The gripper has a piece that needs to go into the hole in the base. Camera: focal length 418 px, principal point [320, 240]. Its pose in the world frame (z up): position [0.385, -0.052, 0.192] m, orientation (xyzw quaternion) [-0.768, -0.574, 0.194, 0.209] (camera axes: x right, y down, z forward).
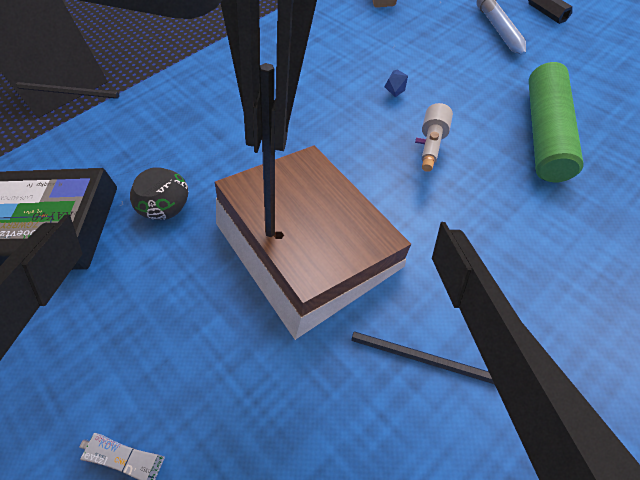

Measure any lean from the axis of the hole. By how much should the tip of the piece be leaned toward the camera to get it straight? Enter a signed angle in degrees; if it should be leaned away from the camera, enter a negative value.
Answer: 3°
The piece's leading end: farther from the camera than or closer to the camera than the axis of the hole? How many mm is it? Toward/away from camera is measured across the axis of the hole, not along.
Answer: 1 mm closer
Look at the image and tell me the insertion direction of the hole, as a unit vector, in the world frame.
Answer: [0.06, -0.17, -0.98]
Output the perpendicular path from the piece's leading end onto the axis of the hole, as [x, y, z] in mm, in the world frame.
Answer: [0.0, 4.0, -0.7]
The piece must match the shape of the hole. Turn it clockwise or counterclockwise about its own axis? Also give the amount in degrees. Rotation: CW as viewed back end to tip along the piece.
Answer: Can't tell exactly from this view: probably between 2° clockwise and 28° counterclockwise. A closer look or another angle would help.
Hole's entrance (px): [278, 235]
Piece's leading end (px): [270, 233]
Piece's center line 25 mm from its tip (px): [269, 197]
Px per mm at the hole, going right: 2.1
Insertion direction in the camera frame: [-0.09, 0.62, 0.78]
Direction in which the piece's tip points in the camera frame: [-0.08, 0.58, 0.81]
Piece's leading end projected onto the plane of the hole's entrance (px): [270, 236]
